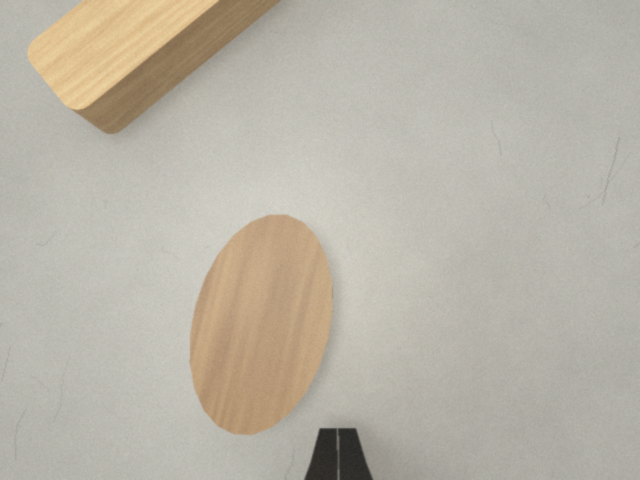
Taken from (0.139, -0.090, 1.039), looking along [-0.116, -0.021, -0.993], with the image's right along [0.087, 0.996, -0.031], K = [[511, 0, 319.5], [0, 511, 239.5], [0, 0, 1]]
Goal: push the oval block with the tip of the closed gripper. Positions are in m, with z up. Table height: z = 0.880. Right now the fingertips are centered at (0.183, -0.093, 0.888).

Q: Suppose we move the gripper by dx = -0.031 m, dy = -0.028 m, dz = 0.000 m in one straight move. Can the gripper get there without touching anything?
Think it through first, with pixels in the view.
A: Path of the gripper's tip: (338, 453) to (231, 350)
Height above the table: 0.008 m to 0.008 m
After 0.010 m, a finger hits the oval block at (294, 403).
Answer: No.
